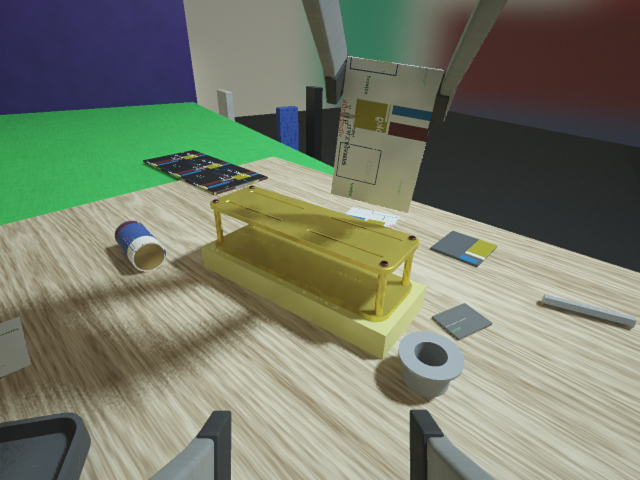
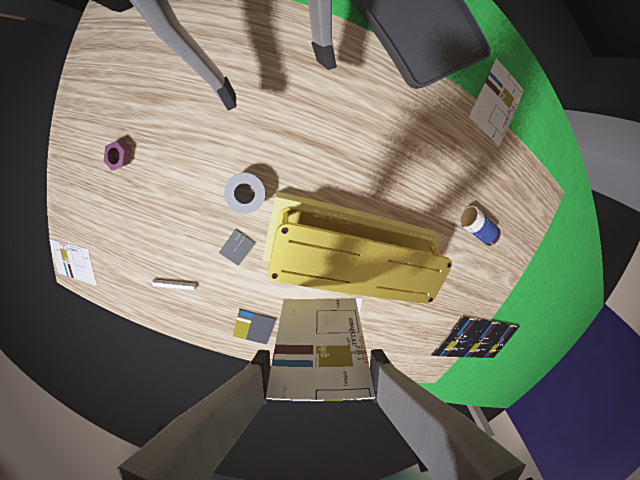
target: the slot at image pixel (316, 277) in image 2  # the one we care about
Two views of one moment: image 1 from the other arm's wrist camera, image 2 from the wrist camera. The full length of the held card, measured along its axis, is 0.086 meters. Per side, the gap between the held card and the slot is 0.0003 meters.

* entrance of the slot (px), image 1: (364, 227)
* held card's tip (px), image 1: (368, 203)
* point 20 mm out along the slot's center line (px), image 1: (366, 199)
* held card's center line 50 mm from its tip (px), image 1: (382, 128)
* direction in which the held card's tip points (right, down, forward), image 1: [-0.10, 0.84, 0.53]
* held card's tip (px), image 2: (319, 299)
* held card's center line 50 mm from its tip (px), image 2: (320, 348)
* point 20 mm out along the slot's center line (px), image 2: (319, 292)
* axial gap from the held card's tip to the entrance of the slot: 1.3 cm
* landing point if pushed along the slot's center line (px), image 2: (318, 288)
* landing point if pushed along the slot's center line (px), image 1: (366, 220)

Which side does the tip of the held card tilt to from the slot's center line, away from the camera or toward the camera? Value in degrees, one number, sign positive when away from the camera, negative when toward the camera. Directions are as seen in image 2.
2

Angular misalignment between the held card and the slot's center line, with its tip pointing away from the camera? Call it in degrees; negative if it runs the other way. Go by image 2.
2

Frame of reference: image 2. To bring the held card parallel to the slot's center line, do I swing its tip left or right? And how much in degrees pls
left, 5°

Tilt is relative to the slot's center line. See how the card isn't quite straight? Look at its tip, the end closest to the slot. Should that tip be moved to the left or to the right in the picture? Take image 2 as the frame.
Left

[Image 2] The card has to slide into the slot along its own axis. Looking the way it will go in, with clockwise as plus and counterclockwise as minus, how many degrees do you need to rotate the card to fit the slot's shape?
+15°

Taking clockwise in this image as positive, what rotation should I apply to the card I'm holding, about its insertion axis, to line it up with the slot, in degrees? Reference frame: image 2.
+15°

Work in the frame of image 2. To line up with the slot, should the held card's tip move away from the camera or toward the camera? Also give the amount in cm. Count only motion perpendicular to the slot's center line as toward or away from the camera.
toward, 1.1 cm

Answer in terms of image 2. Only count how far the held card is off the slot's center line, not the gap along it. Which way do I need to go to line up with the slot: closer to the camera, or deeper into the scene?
Closer to the camera.
